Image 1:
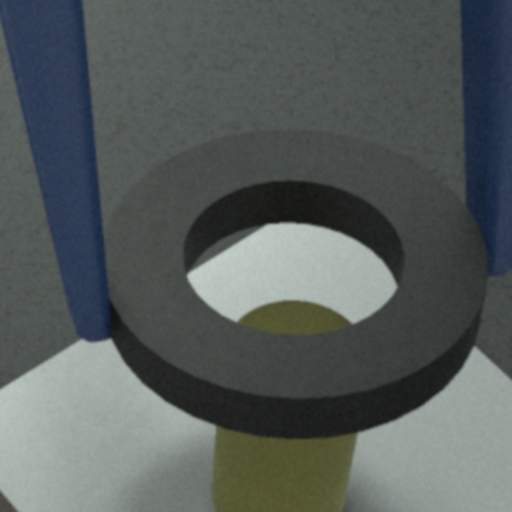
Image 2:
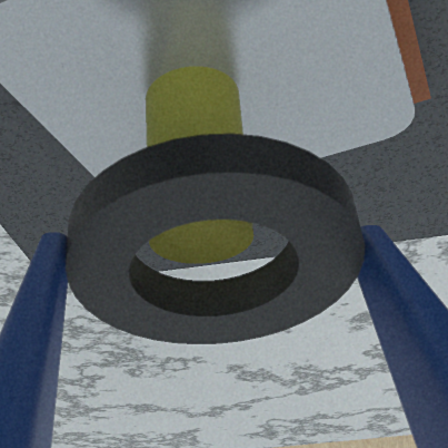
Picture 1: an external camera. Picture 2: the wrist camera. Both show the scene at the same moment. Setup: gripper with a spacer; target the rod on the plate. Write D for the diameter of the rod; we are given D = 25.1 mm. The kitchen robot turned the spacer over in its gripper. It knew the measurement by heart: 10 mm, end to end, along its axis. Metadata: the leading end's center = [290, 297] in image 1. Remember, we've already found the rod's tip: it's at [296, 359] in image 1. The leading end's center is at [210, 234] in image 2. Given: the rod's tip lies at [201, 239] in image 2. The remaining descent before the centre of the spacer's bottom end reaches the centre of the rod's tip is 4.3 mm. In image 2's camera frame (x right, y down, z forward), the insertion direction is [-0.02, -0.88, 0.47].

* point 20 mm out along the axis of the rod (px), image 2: [205, 316]
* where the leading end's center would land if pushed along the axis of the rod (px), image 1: [288, 312]
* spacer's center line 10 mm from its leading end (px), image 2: [213, 271]
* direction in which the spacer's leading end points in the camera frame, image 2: [-0.01, -0.81, 0.59]
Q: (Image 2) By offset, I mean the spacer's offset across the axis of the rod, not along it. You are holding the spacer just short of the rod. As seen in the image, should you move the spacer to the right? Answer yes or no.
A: No
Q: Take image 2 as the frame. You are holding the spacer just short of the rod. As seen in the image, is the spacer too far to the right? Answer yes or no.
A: Yes
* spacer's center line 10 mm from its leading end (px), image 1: [293, 255]
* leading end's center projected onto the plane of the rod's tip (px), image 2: [208, 218]
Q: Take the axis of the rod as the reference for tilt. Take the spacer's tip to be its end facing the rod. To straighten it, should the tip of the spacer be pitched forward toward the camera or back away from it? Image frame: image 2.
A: The tip should be pitched forward toward the camera.
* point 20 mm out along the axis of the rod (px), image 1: [305, 287]
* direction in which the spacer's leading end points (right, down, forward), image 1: [0.04, 0.68, 0.73]
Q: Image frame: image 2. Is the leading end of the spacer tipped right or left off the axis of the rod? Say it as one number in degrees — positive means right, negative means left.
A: -1
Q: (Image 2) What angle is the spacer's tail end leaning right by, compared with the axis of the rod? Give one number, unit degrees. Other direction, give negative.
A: 1
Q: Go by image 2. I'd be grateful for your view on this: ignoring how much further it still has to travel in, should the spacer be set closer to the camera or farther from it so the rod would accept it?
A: farther
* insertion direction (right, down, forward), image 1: [0.02, 0.58, 0.82]
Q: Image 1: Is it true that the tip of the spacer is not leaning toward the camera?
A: No
